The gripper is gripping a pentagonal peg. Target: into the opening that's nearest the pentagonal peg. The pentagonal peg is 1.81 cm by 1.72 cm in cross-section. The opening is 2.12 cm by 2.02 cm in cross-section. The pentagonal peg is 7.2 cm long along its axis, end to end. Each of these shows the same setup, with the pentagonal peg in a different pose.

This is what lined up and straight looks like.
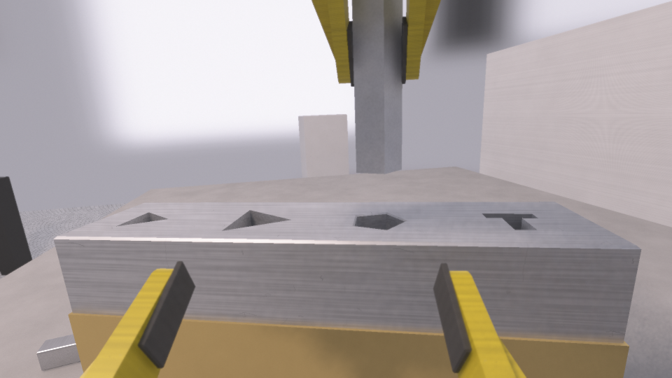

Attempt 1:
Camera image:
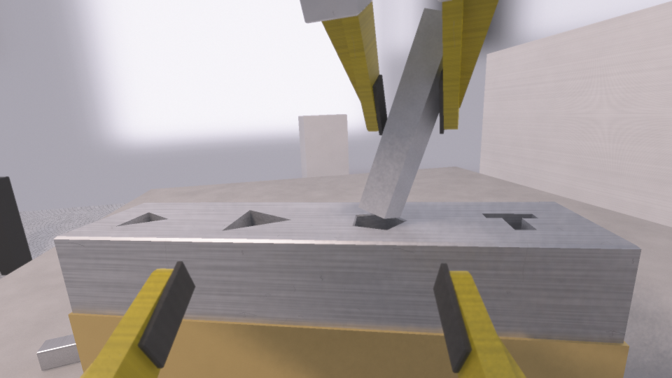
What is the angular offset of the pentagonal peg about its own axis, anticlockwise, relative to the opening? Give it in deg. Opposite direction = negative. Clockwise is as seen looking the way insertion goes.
-1

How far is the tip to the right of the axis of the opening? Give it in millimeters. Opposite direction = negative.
0.0

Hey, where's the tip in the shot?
[377, 209]

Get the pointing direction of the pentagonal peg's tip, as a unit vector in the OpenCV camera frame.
[-0.28, 0.92, 0.26]

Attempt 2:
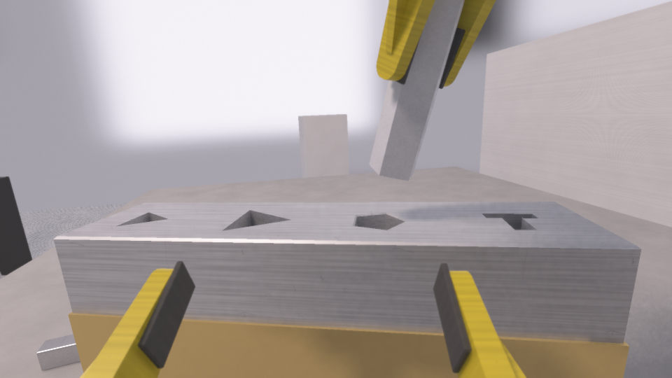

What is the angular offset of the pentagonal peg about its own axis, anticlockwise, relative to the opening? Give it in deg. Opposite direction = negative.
23

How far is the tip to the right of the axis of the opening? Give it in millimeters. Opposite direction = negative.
5.7

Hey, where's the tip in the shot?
[391, 171]

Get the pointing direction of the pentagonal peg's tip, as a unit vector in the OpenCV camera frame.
[-0.18, 0.90, 0.40]

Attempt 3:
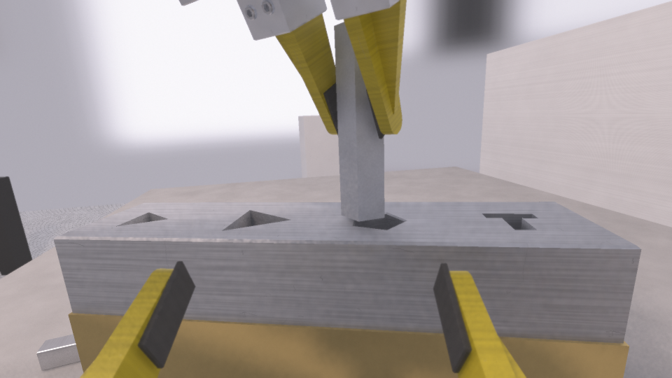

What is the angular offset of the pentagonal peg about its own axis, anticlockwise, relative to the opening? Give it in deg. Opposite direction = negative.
-28

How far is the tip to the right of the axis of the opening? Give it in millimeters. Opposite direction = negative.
-5.5

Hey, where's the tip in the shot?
[364, 214]

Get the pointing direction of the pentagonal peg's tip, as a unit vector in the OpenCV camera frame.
[0.04, 0.97, 0.24]
